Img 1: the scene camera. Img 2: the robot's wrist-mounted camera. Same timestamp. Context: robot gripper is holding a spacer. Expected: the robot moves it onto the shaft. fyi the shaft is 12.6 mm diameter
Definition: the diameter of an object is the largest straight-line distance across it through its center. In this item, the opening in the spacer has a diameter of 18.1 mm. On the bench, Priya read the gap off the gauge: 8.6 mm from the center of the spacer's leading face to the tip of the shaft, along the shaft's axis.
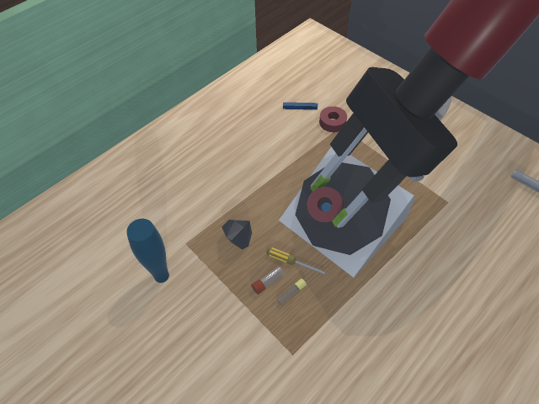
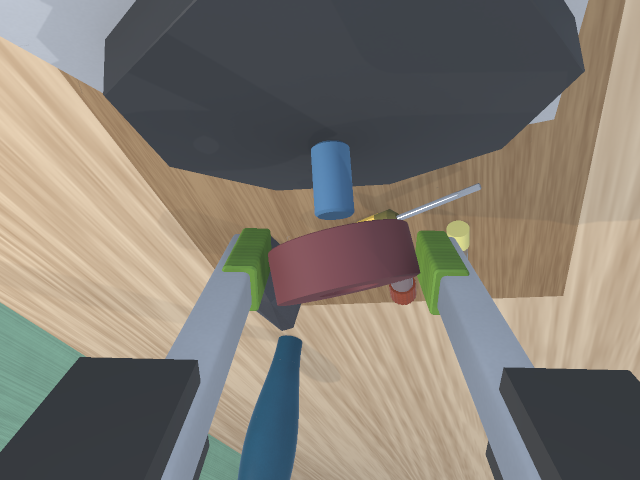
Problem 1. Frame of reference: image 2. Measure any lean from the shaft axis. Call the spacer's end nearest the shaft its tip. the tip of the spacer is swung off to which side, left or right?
left

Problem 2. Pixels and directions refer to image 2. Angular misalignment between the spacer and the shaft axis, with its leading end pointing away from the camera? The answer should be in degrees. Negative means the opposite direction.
0

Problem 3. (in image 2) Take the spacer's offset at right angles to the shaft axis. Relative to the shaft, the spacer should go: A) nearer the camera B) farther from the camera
B

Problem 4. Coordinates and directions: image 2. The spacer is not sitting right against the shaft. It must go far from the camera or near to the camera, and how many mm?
Far from the camera, by 3 mm.
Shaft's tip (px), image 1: x=326, y=207
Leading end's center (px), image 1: x=326, y=205
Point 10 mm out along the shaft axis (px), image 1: x=324, y=206
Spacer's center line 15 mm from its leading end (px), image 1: x=324, y=204
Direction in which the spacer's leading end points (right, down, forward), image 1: [0.28, 0.06, 0.96]
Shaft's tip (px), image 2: x=334, y=215
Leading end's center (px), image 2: x=337, y=240
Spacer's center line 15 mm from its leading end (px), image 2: x=348, y=288
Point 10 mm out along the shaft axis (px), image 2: x=336, y=246
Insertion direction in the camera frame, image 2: [-0.06, -0.98, 0.19]
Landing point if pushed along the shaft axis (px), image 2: x=335, y=213
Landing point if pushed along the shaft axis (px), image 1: x=328, y=206
